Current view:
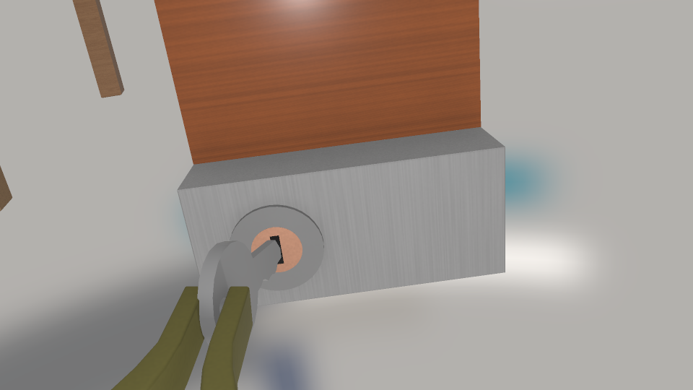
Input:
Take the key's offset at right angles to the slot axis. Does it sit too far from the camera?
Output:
No.
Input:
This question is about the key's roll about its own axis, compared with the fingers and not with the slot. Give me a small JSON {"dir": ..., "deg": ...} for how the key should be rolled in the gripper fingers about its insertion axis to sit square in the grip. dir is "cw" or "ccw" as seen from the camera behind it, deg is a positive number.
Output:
{"dir": "cw", "deg": 5.2}
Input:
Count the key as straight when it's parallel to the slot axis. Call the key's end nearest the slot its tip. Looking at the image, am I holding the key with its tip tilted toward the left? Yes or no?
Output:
No
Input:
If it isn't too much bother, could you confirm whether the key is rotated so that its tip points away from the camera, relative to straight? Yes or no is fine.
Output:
Yes
